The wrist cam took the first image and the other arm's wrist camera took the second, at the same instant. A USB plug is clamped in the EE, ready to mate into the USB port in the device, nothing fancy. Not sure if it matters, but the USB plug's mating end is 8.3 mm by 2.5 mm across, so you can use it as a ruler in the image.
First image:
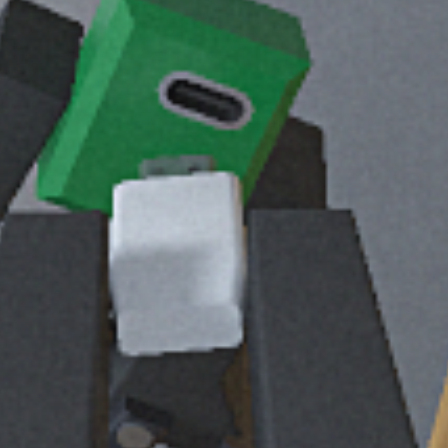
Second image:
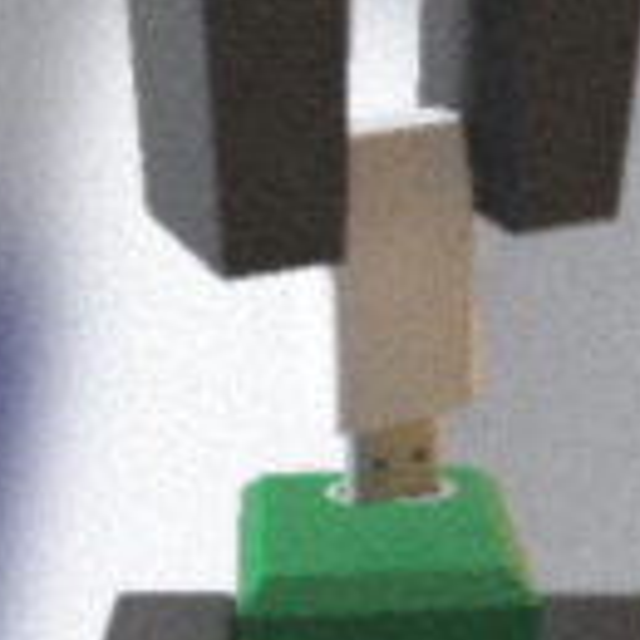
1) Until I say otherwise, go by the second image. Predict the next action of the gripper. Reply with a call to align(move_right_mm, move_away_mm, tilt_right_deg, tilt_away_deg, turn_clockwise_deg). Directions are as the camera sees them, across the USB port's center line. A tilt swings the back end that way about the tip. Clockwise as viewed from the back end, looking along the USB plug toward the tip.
align(-0.1, 7.2, 0, 3, 28)

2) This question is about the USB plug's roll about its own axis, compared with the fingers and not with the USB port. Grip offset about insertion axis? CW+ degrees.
-5°

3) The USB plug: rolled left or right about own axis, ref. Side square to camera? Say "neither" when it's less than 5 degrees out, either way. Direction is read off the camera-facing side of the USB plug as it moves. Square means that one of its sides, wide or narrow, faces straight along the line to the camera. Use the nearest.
right
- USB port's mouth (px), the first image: (205, 101)
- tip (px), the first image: (177, 165)
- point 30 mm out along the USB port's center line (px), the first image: (222, 238)
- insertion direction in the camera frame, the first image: [-0.02, -0.33, 0.94]
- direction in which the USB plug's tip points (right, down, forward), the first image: [0.01, -0.37, 0.93]
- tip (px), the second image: (392, 493)
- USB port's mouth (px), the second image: (391, 490)
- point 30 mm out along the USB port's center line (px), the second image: (387, 135)
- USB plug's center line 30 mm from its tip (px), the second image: (385, 123)
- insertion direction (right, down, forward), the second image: [0.01, 0.97, 0.24]
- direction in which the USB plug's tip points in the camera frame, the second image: [0.02, 0.95, 0.30]
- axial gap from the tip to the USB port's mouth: 2 mm
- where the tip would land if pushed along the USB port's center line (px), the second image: (392, 522)
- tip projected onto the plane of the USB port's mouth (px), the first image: (176, 154)

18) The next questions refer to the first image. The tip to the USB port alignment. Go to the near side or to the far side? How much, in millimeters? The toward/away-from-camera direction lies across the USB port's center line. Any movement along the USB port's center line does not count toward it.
near side, 6 mm

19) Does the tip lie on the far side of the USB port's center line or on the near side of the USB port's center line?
far side

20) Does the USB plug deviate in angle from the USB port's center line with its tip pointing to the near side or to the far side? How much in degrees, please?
near side, 3 degrees

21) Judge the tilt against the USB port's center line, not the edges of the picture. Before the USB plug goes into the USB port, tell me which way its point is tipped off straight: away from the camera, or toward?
Toward
